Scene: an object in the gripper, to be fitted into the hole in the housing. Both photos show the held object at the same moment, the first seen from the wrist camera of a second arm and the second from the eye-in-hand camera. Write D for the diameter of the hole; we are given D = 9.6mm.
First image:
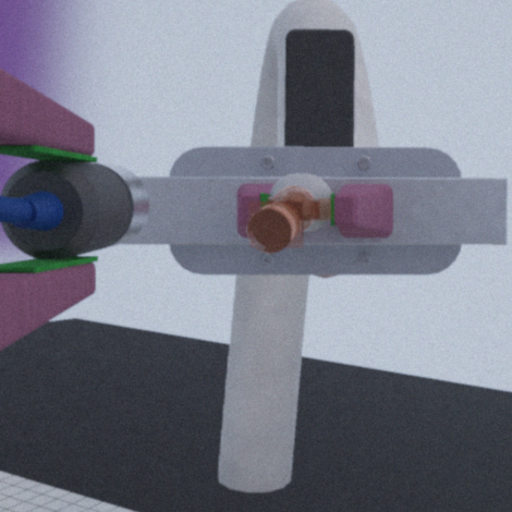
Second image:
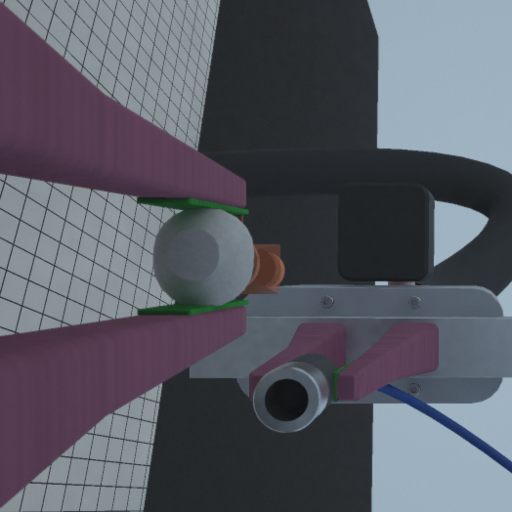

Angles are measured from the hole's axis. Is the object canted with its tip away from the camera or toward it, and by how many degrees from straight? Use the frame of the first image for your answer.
Tip away from the camera, 3.9°

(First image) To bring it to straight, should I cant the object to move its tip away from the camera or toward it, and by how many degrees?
Tip toward the camera, 3.9°

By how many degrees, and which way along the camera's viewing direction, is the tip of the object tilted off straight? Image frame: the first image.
3.9° away from the camera

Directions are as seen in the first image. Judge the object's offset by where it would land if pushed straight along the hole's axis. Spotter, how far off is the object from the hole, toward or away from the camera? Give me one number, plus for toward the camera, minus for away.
+27.4 mm

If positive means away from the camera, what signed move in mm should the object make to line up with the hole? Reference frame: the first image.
+27.4 mm

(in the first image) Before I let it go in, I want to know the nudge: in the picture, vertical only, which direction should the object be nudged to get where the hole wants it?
Up

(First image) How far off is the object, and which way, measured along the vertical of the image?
10.7 mm toward the bottom

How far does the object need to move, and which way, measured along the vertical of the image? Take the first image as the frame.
10.7 mm toward the top

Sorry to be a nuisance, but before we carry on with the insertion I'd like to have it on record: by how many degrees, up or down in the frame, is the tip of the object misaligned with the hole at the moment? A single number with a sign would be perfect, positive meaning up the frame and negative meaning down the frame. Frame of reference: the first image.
-4.9°
